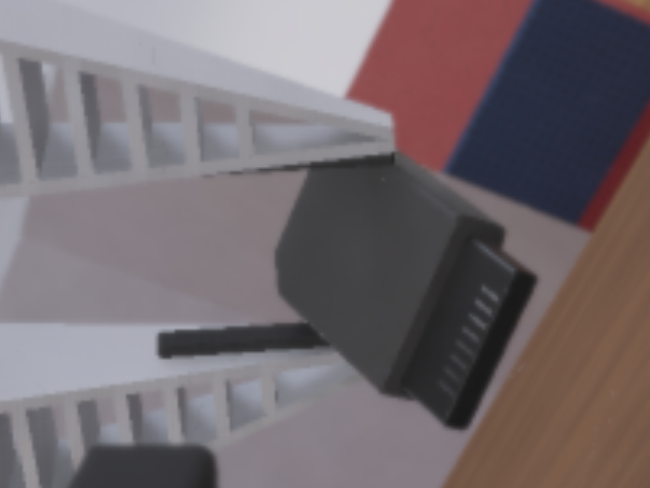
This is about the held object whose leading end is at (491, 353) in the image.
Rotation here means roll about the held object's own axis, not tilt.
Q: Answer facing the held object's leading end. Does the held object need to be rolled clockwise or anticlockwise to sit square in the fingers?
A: anticlockwise

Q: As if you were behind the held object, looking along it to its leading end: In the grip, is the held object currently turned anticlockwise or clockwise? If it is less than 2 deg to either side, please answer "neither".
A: anticlockwise

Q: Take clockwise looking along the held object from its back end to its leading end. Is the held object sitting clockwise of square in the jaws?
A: no

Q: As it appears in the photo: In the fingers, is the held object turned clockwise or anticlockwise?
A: clockwise
